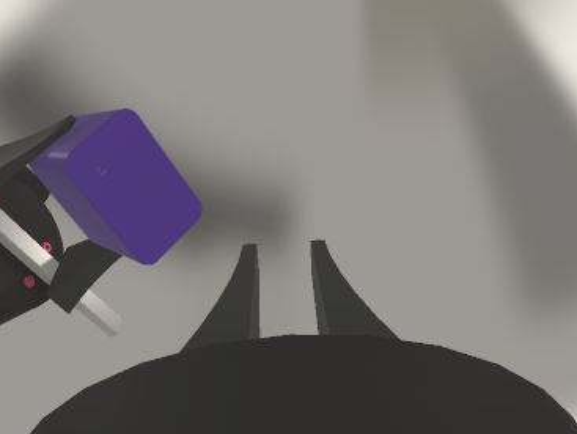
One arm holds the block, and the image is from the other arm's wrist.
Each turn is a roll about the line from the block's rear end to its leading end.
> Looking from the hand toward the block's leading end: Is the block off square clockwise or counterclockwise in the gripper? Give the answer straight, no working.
counterclockwise
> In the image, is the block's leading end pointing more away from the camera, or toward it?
toward
